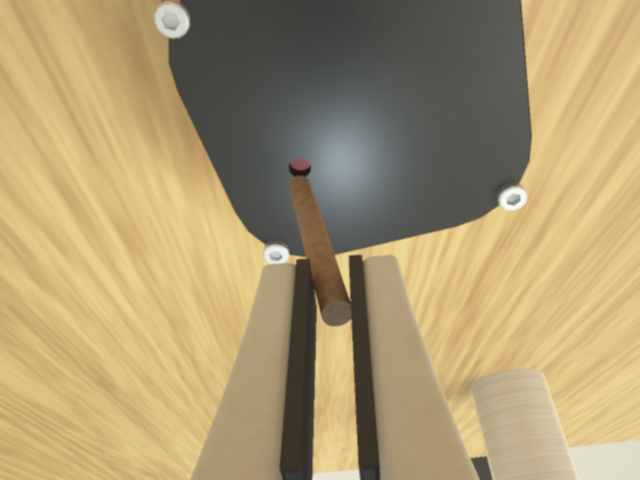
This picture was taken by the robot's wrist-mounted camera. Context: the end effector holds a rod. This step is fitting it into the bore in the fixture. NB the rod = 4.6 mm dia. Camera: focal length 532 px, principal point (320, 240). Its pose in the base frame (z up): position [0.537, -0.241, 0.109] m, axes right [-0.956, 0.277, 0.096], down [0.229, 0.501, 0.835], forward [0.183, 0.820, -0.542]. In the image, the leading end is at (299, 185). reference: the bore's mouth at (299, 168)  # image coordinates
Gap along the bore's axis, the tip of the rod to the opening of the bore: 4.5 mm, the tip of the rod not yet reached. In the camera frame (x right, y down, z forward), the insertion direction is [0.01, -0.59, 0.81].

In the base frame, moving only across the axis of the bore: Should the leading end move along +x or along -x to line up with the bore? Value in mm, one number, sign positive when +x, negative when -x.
-0.4
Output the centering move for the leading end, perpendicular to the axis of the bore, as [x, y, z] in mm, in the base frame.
[-0.4, -1.6, -0.6]
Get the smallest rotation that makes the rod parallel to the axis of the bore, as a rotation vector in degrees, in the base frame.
[-2, 10, 4]
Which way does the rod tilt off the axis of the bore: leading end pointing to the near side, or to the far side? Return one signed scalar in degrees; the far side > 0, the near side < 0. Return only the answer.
7
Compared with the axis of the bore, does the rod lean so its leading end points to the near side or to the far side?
Far side
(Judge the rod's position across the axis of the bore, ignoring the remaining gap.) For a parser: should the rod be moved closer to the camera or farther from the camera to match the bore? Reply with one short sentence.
It should be moved closer to the camera.
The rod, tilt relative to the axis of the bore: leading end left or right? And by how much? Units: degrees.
Left, 9°
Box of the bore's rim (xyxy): [288, 158, 311, 178]
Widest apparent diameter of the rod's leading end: 22 px
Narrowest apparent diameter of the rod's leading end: 20 px
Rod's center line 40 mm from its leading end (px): (332, 298)
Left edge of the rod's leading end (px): (288, 185)
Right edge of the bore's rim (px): (311, 169)
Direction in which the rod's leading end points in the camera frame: [-0.15, -0.50, 0.85]
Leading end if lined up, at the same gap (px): (298, 178)
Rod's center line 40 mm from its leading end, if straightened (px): (288, 320)
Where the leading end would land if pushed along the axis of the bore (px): (300, 175)
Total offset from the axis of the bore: 1.8 mm
